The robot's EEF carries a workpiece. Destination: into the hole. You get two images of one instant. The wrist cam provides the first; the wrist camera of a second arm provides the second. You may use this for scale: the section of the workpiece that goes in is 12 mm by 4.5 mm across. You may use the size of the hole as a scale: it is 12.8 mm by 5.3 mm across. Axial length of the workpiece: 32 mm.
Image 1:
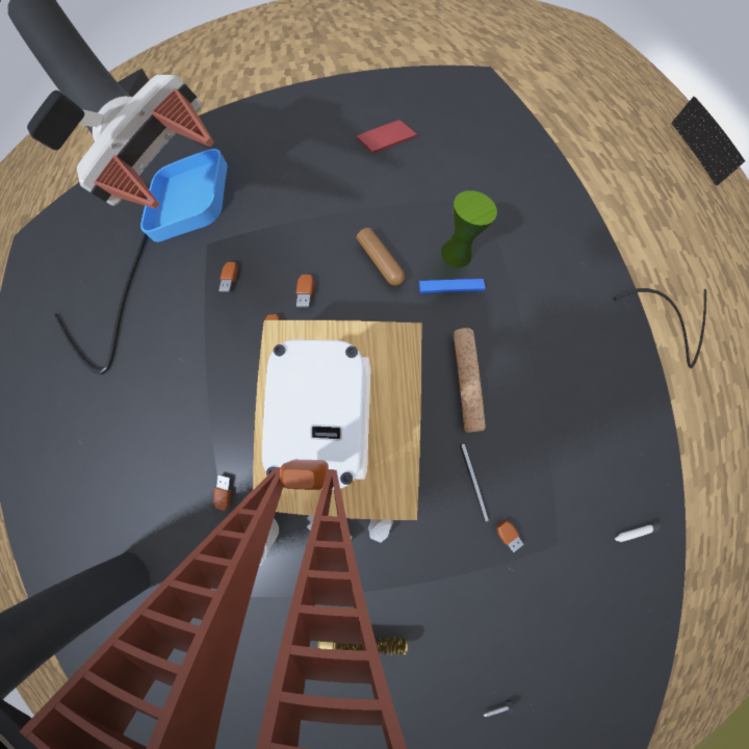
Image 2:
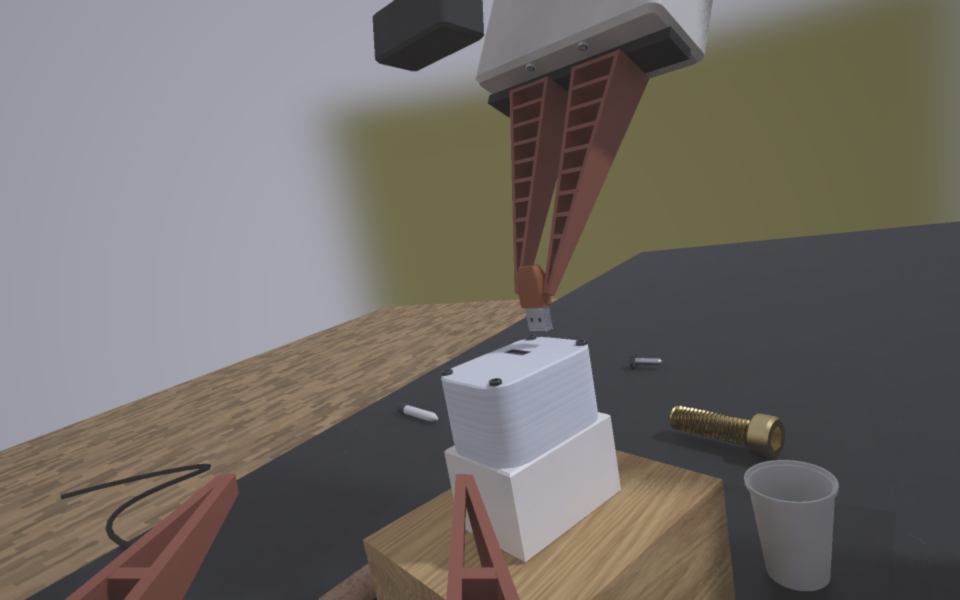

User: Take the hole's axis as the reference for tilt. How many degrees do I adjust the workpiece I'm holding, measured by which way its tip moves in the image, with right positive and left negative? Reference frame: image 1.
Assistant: 3°

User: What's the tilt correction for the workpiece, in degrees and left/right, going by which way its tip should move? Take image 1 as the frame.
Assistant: 3° right

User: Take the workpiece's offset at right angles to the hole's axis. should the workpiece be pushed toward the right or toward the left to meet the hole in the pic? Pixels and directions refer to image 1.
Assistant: toward the right

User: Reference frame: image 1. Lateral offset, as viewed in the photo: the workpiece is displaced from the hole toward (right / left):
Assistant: Left

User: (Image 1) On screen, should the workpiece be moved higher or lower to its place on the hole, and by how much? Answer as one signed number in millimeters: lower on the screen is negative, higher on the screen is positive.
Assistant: +14.6 mm
